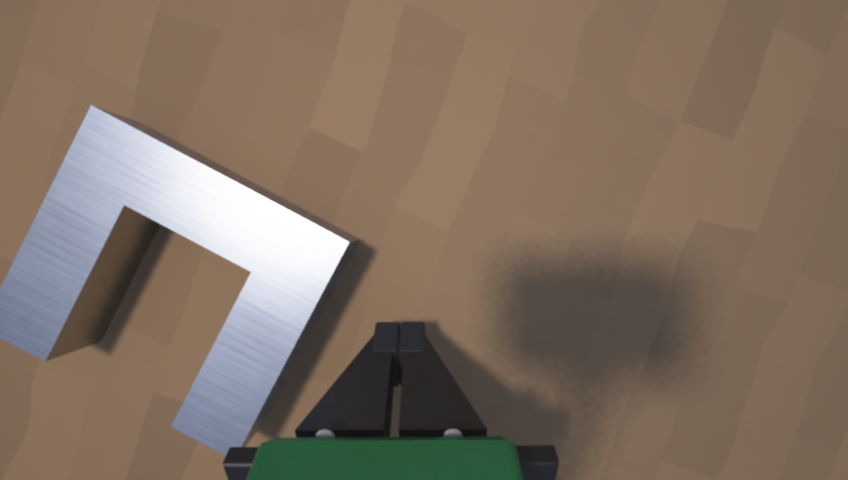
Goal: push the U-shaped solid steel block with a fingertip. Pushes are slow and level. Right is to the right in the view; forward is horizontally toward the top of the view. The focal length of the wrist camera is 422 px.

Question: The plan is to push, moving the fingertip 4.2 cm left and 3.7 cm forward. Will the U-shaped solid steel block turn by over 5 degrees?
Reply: Yes.

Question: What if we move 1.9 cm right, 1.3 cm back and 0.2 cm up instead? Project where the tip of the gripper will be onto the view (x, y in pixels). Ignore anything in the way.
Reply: [448, 372]
